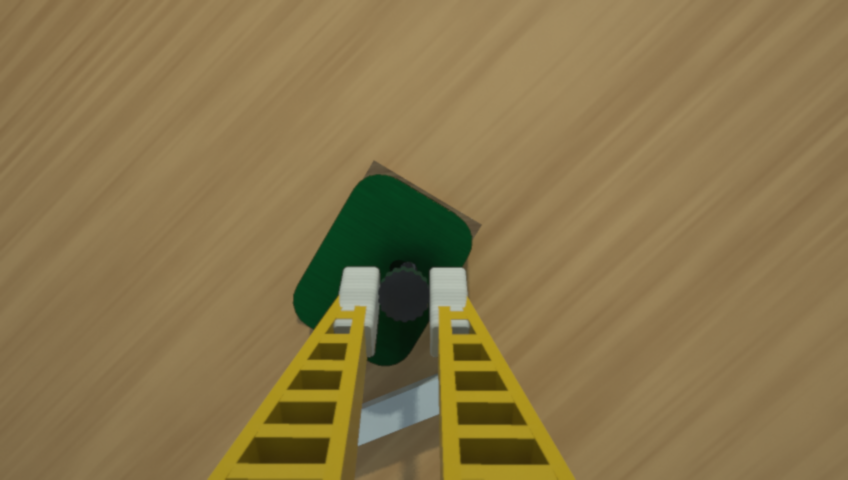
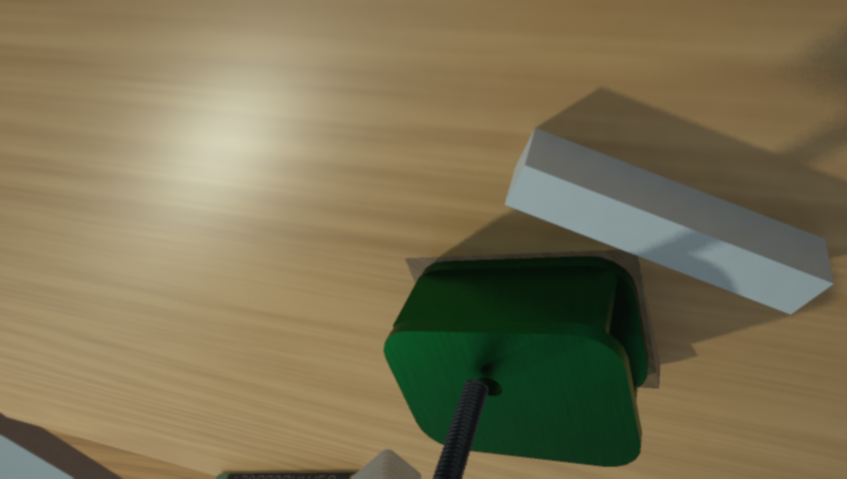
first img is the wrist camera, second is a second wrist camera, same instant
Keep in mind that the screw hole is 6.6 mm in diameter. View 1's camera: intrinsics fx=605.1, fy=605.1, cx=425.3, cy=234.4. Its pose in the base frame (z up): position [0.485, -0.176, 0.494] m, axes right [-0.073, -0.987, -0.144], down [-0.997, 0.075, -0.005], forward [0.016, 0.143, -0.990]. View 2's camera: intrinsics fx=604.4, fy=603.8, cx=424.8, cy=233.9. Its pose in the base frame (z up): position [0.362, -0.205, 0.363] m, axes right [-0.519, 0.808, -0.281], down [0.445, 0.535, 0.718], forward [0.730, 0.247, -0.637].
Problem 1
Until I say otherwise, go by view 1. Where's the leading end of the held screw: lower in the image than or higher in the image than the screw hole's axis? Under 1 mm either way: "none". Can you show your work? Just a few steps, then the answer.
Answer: Tip at (408, 270), screw hole at (398, 269)
Gap along the axis ≈ 2.6 mm
Pushed straight in, it lands at (408, 269)
Its miss has a component of 0.0 px down in the image
Scale that way ≈ 2.93 px/mm
Offset = 0.0 / 2.93 = 0.0 mm
Answer: none

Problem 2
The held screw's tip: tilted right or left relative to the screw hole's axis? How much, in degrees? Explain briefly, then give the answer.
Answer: Tip at (408, 270)
30 mm back along its center line: (405, 289)
If it were straight, that would be at (405, 285)
The difference has a component of 0.5 px left
At about 3.5 px/mm, that's 0.5 / 3.5 = 0.1 mm
Its rear end leans asin(0.1 / 30) = 0° that way
Answer: 0 degrees

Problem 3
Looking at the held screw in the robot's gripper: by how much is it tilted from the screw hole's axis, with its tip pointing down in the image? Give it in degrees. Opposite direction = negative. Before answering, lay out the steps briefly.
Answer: Tip at (408, 270)
30 mm back along its center line: (405, 289)
If it were straight, that would be at (405, 285)
The difference has a component of 4.1 px down in the image
At about 3.47 px/mm, that's 4.1 / 3.47 = 1.2 mm
Its rear end leans asin(1.2 / 30) = 2° that way, so its tip points up in the image
Answer: -2

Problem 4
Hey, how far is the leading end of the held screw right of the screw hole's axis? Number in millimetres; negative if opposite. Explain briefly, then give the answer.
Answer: Tip at (408, 270), screw hole at (398, 269)
Gap along the axis ≈ 2.6 mm
Pushed straight in, it lands at (408, 269)
Its miss has a component of 9.6 px right
Scale that way ≈ 2.95 px/mm
Offset = 9.6 / 2.95 = 3.3 mm
Answer: 3.3

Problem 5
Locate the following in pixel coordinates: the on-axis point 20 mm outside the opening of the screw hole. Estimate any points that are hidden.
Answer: (396, 278)

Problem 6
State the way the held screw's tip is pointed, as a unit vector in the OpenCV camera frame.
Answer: [0.00, -0.12, 0.99]

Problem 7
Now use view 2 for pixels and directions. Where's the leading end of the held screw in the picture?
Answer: (476, 387)

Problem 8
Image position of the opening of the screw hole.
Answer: (489, 387)

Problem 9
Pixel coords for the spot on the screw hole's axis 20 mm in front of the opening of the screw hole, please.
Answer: (465, 458)

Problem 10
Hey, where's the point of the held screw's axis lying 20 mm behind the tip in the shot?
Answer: (453, 459)

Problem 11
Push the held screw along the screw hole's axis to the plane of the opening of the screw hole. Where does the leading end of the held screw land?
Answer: (479, 378)
